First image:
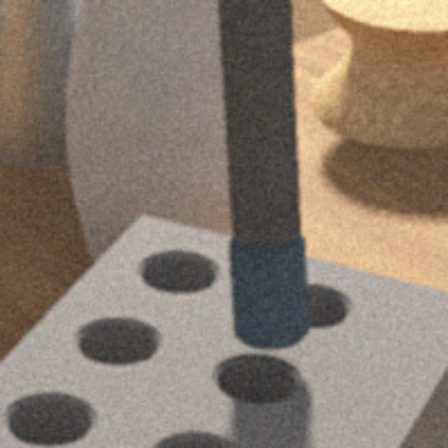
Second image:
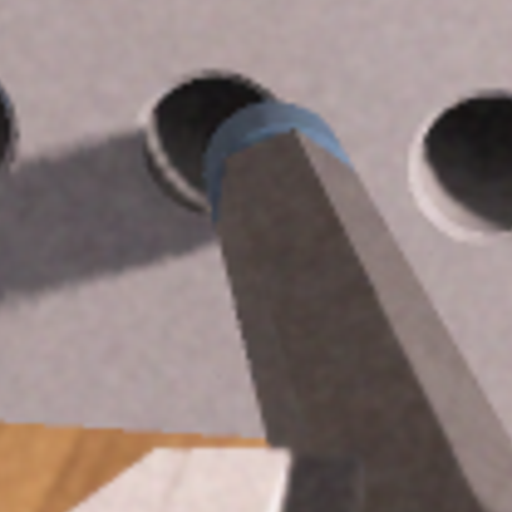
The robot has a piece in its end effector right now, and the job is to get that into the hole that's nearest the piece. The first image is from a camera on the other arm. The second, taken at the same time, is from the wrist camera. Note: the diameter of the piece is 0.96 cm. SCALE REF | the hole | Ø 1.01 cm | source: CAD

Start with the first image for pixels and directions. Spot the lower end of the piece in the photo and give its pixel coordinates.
(272, 338)
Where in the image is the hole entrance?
(257, 377)
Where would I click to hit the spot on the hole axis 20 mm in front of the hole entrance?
(263, 237)
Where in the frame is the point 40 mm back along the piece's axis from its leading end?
(255, 16)
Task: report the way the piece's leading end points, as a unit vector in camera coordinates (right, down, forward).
[0.02, 0.86, 0.51]
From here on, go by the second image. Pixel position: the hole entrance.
(213, 149)
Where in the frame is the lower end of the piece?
(273, 169)
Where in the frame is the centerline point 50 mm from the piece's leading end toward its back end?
(330, 312)
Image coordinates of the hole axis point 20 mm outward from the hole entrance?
(179, 240)
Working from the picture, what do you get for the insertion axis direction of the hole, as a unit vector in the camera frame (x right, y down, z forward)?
[-0.01, -0.24, 0.97]
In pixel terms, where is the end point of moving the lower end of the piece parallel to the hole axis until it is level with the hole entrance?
(277, 155)
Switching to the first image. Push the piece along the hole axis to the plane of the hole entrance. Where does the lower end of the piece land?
(271, 360)
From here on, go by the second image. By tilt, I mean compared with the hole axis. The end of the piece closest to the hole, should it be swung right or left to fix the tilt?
It should be swung right.
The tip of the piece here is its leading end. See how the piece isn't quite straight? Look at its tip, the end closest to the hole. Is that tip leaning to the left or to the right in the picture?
Left
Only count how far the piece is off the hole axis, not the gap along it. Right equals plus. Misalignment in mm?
4 mm
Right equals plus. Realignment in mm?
-4 mm
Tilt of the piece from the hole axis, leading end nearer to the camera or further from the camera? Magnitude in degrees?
Further, 11°
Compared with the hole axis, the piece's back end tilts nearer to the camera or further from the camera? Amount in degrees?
Nearer, 11°
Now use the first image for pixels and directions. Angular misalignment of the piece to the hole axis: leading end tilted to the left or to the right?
Right
